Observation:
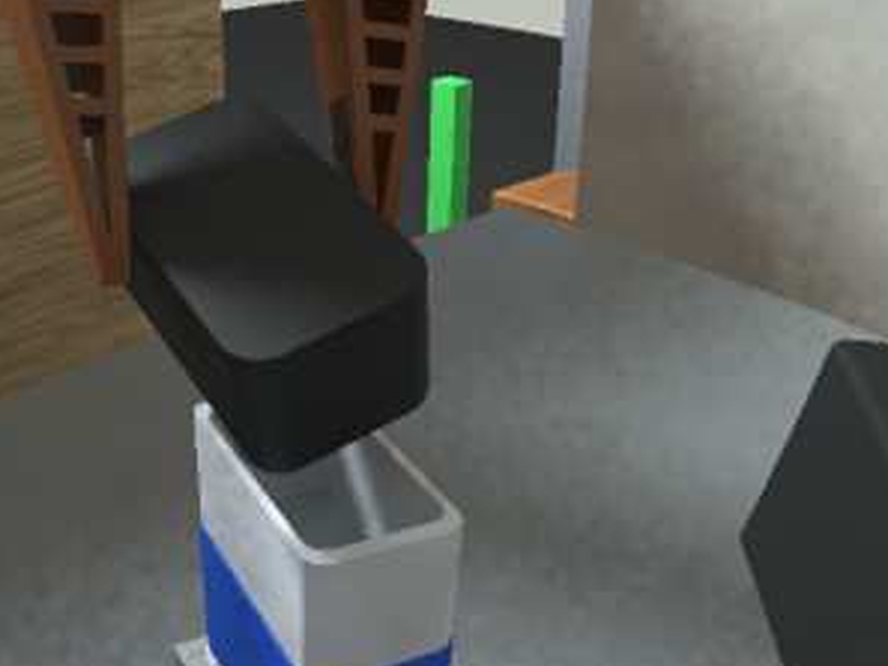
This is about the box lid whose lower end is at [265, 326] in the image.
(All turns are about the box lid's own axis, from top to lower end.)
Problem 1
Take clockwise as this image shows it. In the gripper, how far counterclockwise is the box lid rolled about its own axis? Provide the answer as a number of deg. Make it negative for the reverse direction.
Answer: 11
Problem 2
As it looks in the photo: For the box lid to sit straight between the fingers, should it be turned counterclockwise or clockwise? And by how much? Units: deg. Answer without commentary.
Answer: 11° clockwise
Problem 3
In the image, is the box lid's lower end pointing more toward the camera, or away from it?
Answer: away
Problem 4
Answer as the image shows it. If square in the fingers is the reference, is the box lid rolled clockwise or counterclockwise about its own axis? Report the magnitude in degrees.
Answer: 11° counterclockwise
